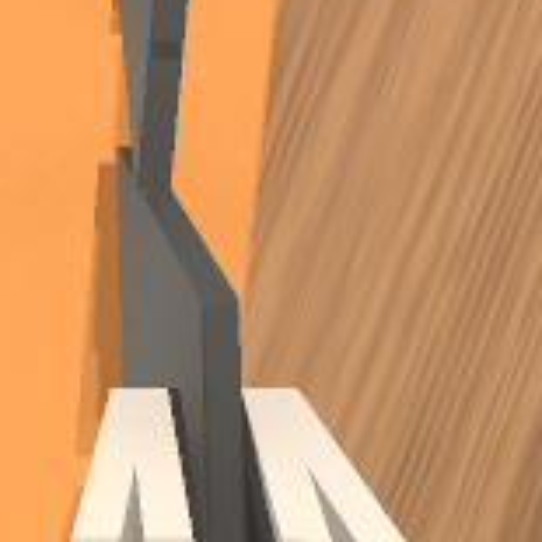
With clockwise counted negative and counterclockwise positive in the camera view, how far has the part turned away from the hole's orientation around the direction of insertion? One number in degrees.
+4°

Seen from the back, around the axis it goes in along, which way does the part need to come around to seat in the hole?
Clockwise

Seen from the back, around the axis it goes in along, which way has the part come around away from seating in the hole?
Counterclockwise

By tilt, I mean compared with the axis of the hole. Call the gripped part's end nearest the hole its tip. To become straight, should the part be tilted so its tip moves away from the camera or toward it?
It should be tilted so its tip moves toward the camera.

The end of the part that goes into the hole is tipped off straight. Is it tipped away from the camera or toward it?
away

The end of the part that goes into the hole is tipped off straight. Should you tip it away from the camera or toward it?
toward

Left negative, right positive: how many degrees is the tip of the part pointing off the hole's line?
-7°

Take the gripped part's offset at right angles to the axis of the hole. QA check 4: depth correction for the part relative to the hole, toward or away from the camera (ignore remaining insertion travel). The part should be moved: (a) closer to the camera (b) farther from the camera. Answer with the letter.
b

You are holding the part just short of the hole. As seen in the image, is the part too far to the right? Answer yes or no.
Yes

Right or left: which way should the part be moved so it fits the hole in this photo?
left

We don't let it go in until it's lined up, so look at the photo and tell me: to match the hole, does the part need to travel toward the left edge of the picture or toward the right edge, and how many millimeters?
Toward the left edge, 1.7 mm
